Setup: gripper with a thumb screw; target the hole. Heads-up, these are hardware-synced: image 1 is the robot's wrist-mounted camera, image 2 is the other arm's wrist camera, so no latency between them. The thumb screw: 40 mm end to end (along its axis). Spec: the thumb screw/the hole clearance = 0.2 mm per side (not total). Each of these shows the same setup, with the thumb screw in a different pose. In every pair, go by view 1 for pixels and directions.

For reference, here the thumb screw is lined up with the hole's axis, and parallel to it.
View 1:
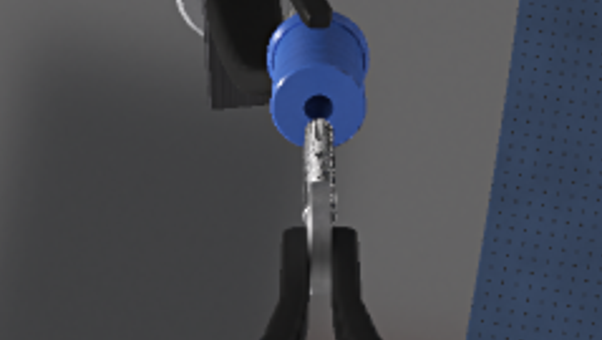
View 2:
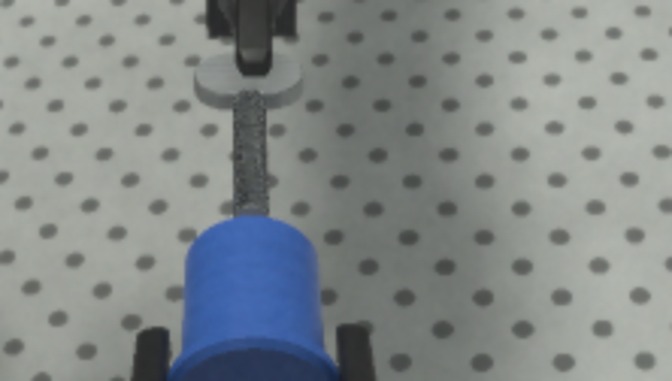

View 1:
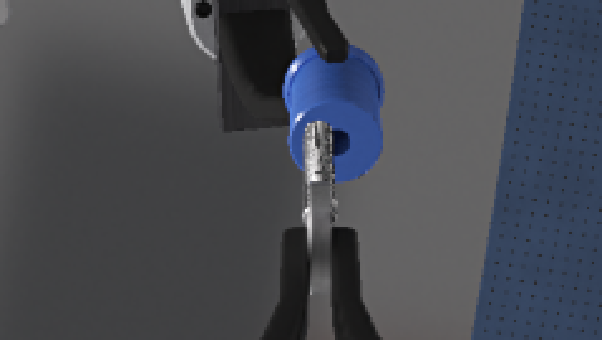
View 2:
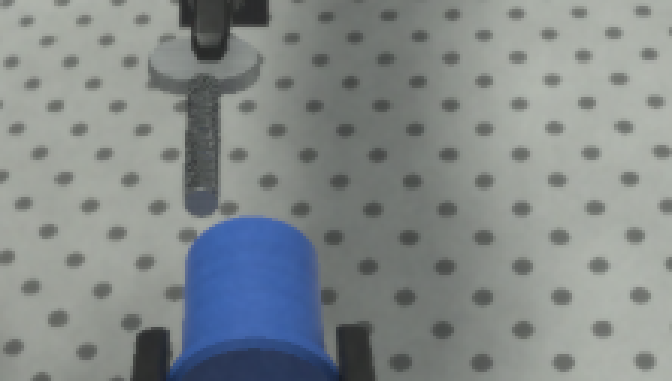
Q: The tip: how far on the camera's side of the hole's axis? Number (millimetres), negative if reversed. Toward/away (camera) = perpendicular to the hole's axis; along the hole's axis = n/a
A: 7

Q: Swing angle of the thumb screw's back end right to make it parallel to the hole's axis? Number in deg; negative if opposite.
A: -0.1

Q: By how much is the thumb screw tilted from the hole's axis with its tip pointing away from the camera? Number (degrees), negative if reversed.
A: 0.4

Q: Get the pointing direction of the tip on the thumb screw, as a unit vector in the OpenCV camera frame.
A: [-0.02, -0.29, 0.96]
